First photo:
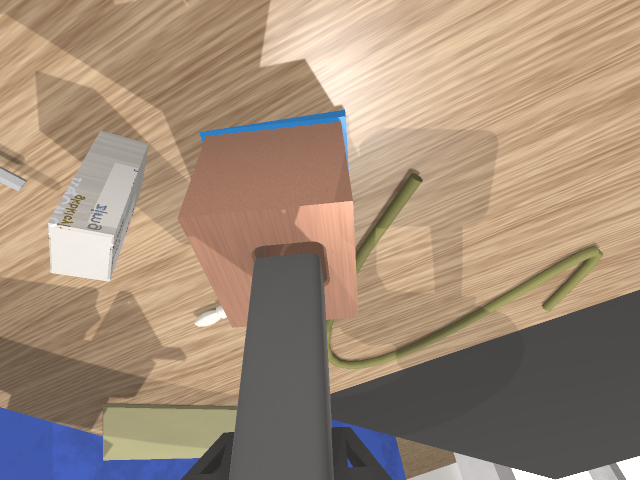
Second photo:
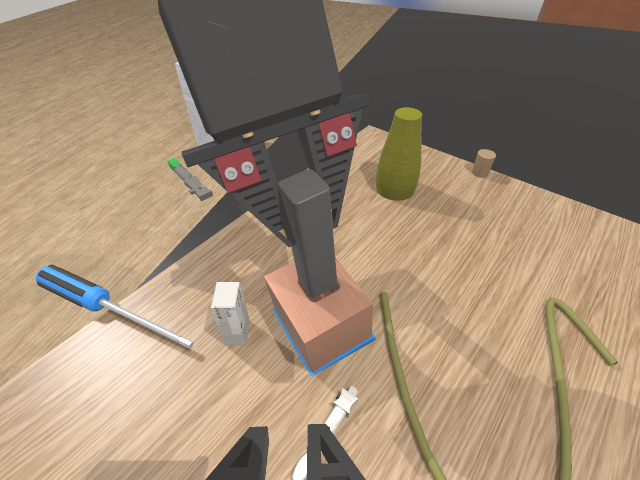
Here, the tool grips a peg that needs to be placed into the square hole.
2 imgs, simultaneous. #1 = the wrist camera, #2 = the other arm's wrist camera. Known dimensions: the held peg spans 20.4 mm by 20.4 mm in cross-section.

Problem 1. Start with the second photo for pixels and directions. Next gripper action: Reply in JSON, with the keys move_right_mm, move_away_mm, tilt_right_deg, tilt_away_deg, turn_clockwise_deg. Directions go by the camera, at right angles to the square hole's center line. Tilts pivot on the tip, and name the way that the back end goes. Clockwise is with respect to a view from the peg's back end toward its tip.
{"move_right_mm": 0.5, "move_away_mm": 0.2, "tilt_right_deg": 0, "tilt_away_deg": 0, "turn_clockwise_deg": 0}
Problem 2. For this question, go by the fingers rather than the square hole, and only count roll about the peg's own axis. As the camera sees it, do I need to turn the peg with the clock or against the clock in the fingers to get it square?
with
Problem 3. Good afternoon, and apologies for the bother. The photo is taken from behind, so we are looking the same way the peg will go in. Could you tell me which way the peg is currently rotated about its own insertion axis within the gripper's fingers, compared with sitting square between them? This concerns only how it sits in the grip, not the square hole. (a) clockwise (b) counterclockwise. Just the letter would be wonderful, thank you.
b
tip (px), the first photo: (290, 275)
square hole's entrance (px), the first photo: (292, 268)
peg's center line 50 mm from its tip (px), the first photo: (286, 445)
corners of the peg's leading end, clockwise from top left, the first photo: (254, 258), (317, 252), (323, 290), (267, 295)
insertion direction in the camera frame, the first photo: [-0.03, -0.71, 0.70]
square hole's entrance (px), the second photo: (318, 283)
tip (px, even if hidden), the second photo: (317, 281)
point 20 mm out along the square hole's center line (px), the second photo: (315, 265)
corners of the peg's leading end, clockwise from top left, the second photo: (298, 278), (322, 265), (337, 284), (312, 298)
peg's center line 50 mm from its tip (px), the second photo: (309, 229)
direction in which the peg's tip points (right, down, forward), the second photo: [0.08, 0.66, 0.75]
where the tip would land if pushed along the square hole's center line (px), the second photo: (318, 283)
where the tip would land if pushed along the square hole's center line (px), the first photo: (290, 268)
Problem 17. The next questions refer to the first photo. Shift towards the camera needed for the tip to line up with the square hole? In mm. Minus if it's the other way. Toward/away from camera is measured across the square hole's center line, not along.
+0.1
